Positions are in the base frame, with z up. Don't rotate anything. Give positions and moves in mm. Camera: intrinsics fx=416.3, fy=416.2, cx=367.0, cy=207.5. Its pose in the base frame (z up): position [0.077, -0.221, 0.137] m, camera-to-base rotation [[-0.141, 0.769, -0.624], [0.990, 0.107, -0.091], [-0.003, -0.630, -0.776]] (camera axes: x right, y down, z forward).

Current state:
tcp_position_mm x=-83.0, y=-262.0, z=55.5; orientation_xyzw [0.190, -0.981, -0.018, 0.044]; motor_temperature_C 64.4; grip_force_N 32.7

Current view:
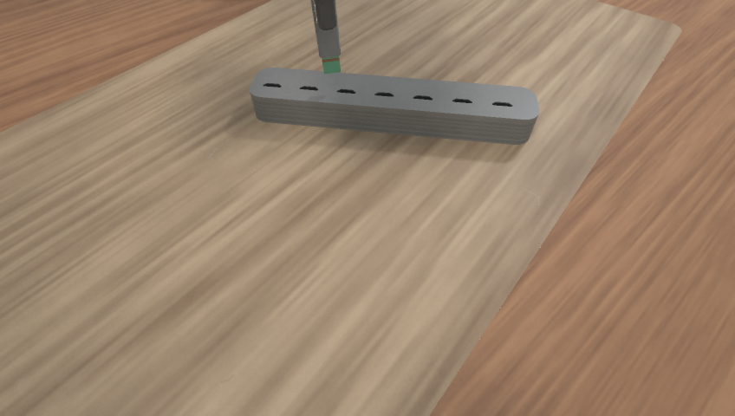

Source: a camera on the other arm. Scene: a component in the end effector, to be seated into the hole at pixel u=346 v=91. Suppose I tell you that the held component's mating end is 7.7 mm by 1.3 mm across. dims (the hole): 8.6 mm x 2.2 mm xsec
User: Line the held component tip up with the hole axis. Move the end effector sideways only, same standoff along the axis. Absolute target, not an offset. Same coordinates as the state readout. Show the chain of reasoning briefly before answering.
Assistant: Now at x=-83.0, y=-262.0, z=55.5
Move by x=1.6, y=6.4, z=0.0
x: -83.0 + 1.6 = -81.4
y: -262.0 + 6.4 = -255.6
z: 55.5 + 0.0 = 55.5
So: x=-81.4, y=-255.6, z=55.5
